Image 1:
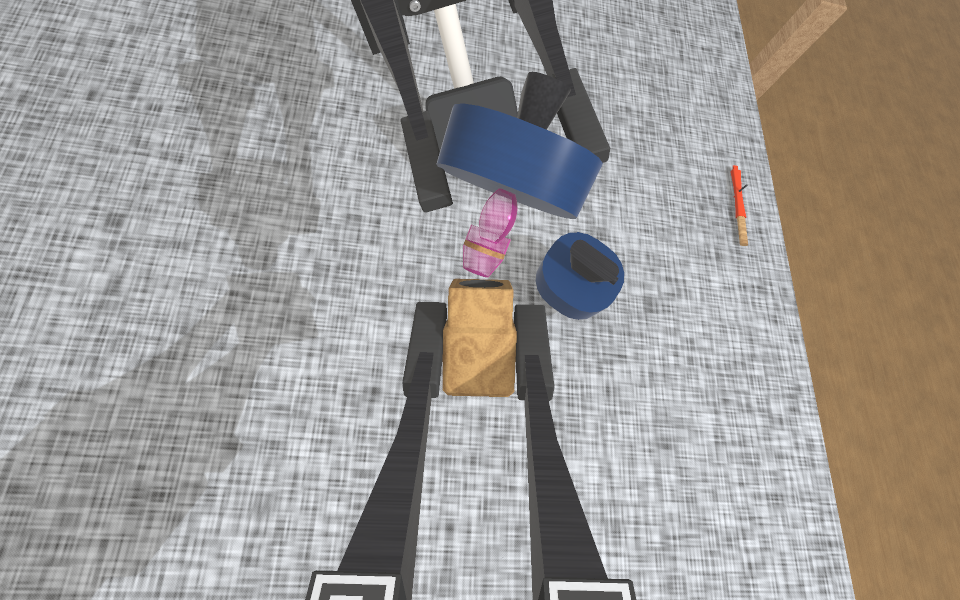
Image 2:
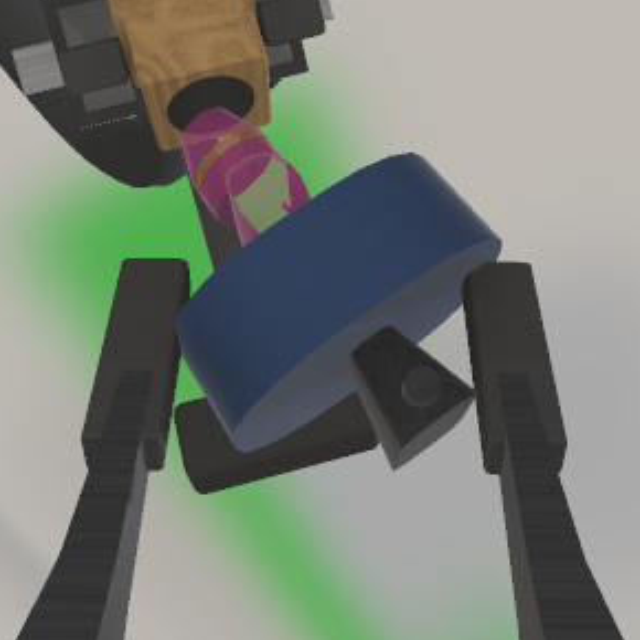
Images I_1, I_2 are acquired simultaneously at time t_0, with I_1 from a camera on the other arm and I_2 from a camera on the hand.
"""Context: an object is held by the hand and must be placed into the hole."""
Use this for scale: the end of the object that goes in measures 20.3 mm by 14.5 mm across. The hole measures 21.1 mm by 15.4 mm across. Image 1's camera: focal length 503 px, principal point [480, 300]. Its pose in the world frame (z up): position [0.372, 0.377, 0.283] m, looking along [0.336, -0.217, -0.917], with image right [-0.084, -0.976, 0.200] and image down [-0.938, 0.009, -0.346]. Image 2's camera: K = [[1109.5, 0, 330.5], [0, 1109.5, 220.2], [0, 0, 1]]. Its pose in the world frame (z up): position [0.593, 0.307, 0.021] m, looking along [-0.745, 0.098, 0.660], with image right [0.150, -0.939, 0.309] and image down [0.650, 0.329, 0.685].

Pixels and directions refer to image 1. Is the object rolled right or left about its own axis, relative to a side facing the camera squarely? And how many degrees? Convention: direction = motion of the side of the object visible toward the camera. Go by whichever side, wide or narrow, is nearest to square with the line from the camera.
Right, 2°

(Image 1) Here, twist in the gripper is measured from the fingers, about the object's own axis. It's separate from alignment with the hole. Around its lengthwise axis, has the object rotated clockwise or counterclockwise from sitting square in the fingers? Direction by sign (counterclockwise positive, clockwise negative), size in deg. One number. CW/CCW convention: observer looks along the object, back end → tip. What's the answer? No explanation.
0

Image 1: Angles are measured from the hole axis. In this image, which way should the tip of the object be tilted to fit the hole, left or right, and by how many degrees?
Right, 19 degrees

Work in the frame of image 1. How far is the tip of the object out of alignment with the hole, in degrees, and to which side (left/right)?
19 degrees, left

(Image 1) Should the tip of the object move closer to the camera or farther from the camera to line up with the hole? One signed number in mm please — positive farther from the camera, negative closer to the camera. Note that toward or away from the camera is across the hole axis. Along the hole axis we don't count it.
0

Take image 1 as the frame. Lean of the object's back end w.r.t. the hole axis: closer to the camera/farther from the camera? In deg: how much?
0°
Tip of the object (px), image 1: [475, 272]
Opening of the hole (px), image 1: [481, 283]
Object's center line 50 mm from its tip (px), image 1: [529, 130]
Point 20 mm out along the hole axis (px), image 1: [482, 225]
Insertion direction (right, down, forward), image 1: [-0.03, 0.99, 0.16]
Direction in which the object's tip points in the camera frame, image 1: [-0.36, 0.92, 0.14]
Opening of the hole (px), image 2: [211, 106]
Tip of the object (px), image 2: [205, 129]
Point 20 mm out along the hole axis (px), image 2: [241, 211]
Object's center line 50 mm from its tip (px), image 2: [381, 365]
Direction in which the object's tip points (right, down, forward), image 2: [-0.58, -0.76, 0.28]
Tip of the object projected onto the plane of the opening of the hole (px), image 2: [199, 109]
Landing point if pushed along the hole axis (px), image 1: [475, 283]
